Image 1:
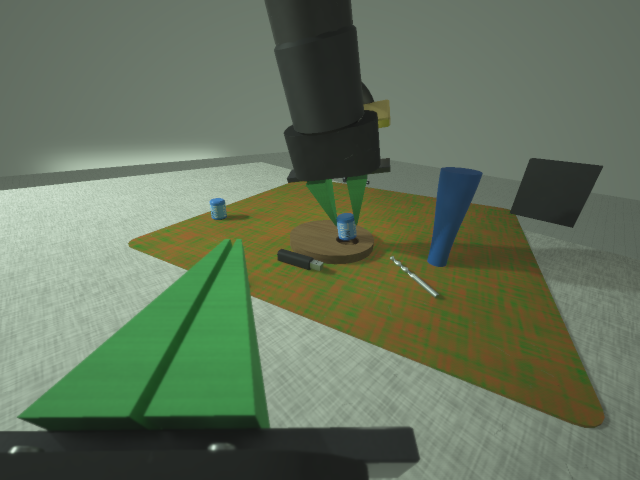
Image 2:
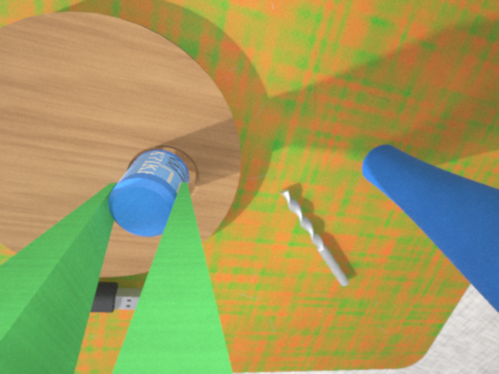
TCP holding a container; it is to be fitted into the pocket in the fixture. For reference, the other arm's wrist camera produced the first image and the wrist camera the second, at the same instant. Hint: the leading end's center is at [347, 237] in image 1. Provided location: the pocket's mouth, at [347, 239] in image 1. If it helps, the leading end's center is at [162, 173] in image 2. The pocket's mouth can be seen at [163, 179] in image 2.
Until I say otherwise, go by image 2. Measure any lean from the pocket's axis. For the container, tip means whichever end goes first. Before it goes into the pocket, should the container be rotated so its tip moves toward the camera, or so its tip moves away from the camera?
It should be rotated so its tip moves away from the camera.

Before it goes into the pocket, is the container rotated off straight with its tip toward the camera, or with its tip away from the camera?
It's rotated with its tip toward the camera.

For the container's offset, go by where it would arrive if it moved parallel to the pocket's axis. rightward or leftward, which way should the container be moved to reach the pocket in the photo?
rightward

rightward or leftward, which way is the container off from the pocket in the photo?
leftward

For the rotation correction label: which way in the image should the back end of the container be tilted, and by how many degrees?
Right, 10°

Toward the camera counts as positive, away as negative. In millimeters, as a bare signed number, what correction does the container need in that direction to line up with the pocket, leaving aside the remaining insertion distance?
-3.2

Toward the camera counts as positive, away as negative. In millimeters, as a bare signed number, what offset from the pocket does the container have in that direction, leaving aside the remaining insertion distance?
3.2

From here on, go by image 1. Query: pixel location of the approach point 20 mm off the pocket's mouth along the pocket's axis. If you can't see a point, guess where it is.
[348, 224]

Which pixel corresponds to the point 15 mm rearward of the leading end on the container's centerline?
[346, 226]

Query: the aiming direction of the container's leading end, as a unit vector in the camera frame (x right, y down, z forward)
[0.16, 0.89, 0.42]

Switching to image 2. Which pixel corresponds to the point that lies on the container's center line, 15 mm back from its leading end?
[152, 191]

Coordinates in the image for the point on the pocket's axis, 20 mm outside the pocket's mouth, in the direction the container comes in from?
[161, 202]

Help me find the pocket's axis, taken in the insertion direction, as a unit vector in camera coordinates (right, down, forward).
[-0.20, -0.42, 0.88]

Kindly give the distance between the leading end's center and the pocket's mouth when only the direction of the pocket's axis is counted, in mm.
1.9

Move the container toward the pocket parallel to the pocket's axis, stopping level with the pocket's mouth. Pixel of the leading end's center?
[162, 172]

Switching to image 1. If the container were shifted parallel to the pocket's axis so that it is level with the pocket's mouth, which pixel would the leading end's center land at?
[347, 238]
